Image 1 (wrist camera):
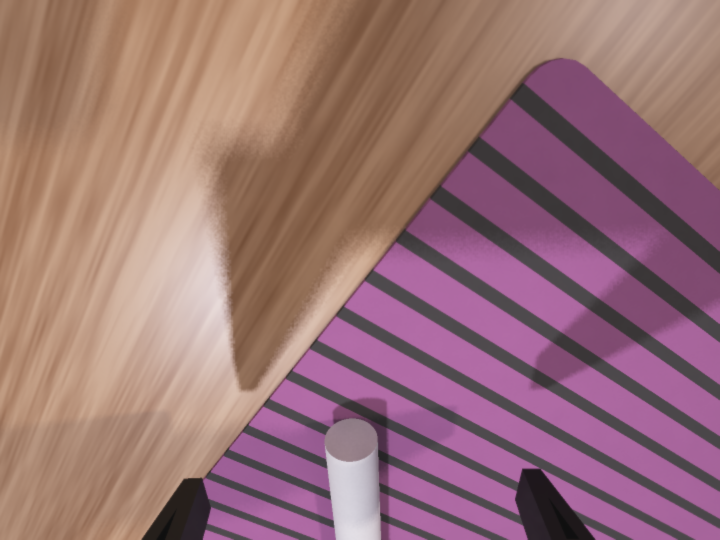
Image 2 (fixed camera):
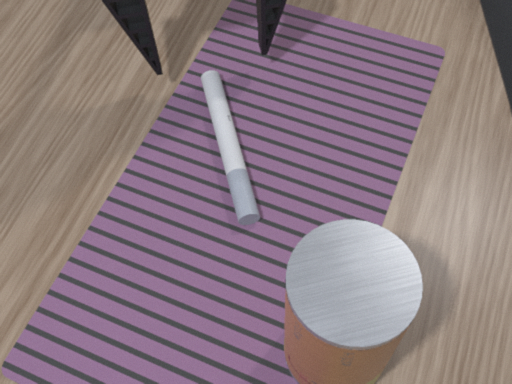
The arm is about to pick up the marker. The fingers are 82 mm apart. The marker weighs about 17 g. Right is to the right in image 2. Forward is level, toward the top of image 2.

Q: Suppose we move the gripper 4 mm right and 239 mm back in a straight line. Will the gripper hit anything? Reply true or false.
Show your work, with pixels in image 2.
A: Path of the gripper's tip: [211, 59] to [203, 349]
Height above the table: 26 mm to 26 mm
After 208 mm, a finger hits the can at [320, 233].
Answer: true
